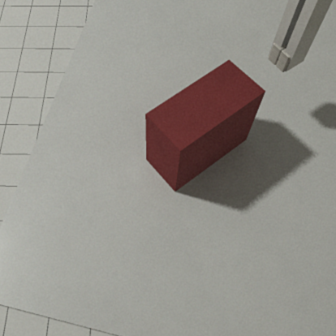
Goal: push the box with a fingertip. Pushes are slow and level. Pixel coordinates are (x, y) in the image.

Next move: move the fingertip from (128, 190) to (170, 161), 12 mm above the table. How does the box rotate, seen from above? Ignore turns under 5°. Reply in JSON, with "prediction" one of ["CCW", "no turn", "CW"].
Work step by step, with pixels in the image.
In the image, it goes mostly right.
The center of mass is at (201, 128). Projected to the push's height, it's at (198, 141).
The push's line passes through the center of mass.
Pushing right, through the center of mass, slides it with almost no turn.
Answer: {"prediction": "no turn"}
